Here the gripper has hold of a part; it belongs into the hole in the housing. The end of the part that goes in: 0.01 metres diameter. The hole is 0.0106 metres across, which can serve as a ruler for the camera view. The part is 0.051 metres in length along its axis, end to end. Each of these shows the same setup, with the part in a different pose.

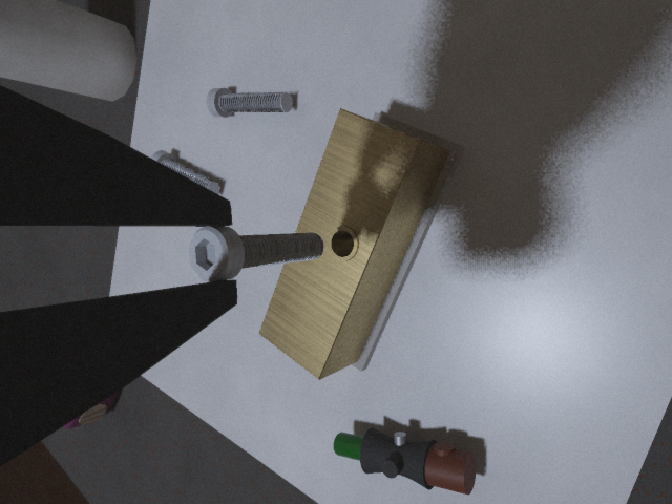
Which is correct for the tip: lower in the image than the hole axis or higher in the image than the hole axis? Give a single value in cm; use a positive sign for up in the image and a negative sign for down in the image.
-0.01
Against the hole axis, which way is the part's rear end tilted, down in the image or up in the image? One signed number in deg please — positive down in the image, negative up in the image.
0
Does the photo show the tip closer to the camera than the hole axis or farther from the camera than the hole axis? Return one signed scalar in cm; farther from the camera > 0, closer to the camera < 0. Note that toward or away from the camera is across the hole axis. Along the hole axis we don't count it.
-0.01
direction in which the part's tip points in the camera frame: [0.54, -0.06, 0.84]
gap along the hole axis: 1.97 cm

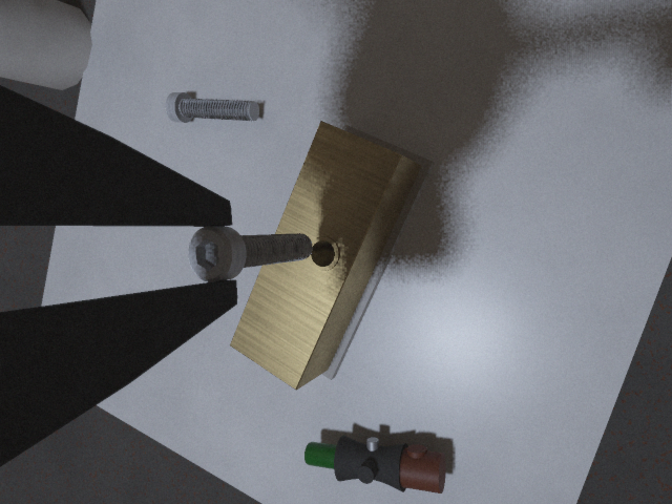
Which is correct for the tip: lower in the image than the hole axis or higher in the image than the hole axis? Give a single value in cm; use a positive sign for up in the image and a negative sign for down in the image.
0.33
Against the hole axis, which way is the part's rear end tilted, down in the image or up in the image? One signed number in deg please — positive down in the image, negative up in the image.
0
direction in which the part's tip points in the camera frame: [0.44, -0.05, 0.90]
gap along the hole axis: 1.80 cm

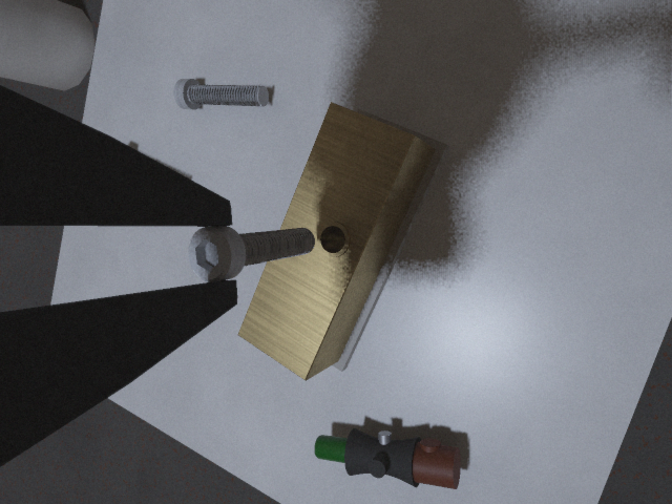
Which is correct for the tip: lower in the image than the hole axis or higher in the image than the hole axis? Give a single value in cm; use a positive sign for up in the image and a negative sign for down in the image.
-0.01
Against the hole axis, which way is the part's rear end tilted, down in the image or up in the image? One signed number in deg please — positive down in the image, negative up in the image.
3
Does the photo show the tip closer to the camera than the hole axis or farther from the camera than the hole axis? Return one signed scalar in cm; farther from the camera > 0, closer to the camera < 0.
0.49
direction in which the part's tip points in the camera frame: [0.46, -0.10, 0.88]
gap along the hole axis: 1.42 cm

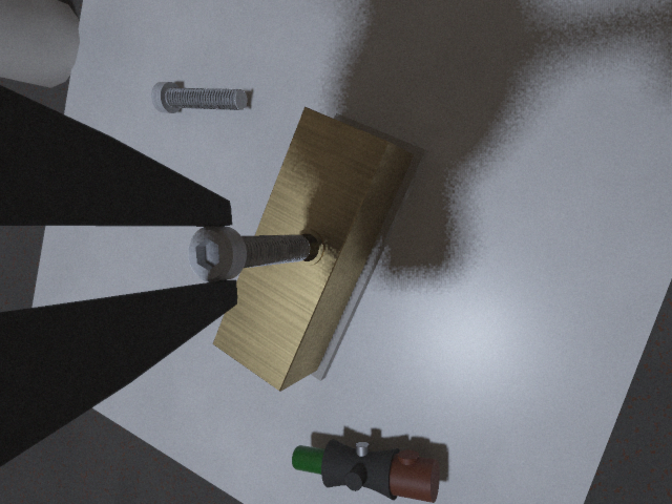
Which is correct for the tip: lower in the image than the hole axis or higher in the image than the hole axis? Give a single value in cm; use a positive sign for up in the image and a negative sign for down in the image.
0.00
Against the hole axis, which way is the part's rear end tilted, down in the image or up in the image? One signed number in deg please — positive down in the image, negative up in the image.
0
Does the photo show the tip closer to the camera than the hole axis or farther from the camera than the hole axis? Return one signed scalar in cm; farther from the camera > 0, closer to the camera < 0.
0.00
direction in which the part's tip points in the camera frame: [0.42, -0.04, 0.91]
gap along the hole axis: 0.60 cm

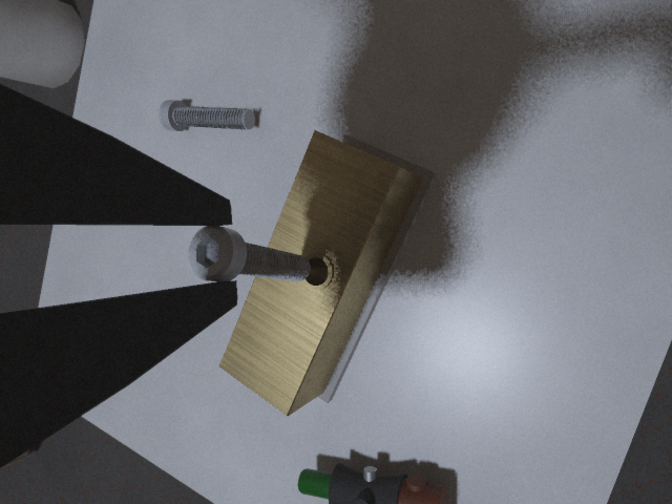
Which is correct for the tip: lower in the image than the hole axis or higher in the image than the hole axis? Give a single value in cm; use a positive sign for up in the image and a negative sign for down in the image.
0.20
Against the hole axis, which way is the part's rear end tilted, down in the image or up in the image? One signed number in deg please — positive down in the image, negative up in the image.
-8
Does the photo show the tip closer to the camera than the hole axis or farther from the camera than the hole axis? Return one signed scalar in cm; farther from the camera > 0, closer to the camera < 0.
0.33
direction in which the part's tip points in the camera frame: [0.42, 0.12, 0.90]
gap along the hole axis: 0.64 cm

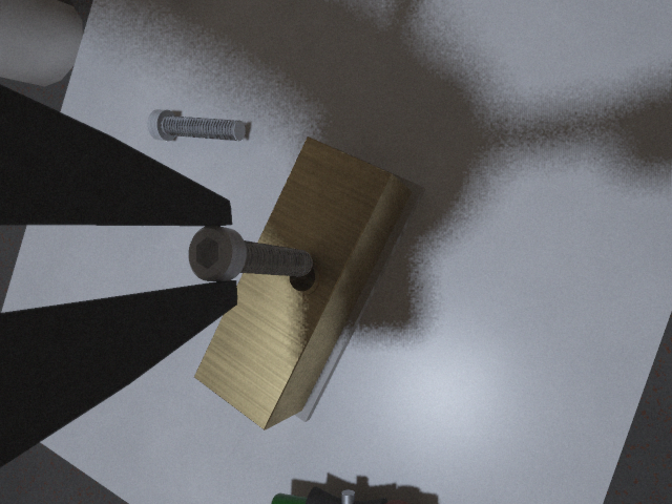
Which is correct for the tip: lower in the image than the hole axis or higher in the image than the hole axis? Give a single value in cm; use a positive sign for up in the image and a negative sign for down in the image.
0.50
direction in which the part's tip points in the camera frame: [0.44, 0.08, 0.90]
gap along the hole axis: 0.10 cm

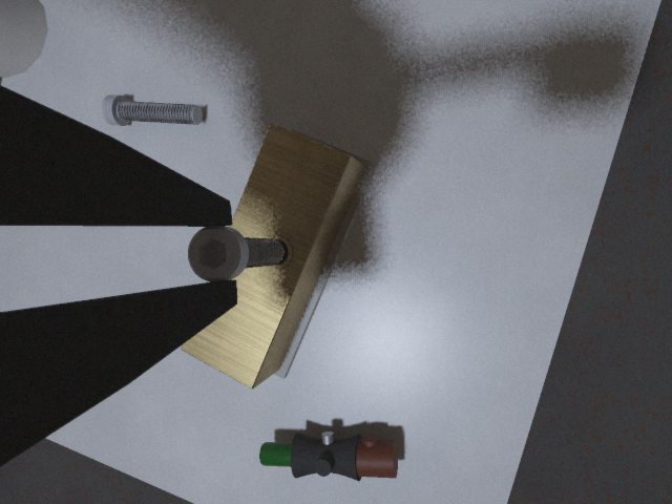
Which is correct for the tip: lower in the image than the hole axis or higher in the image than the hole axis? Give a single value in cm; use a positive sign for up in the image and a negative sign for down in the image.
0.02
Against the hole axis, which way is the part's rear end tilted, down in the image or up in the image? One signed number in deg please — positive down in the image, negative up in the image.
-1
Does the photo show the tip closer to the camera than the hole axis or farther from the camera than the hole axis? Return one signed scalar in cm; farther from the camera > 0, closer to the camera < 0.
-0.49
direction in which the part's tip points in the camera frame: [0.18, -0.01, 0.98]
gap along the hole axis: 1.71 cm

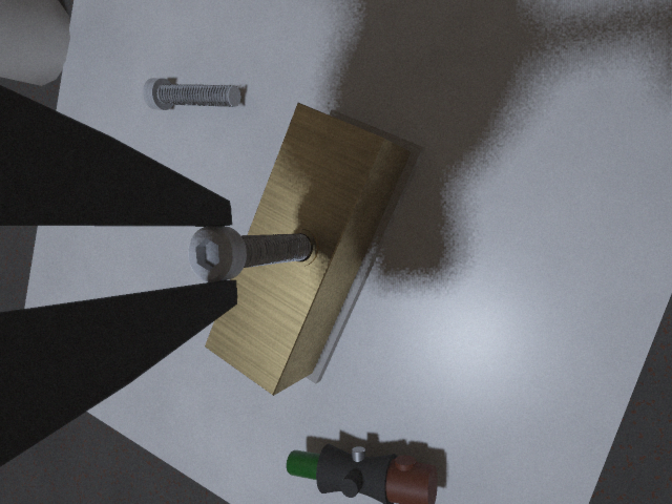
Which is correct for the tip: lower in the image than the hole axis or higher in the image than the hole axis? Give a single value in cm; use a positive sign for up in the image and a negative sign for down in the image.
0.02
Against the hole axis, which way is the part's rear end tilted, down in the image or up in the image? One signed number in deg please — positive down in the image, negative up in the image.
0
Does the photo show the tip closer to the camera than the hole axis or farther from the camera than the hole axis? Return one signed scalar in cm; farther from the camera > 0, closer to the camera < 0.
0.00
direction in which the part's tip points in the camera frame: [0.42, -0.05, 0.90]
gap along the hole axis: 0.02 cm
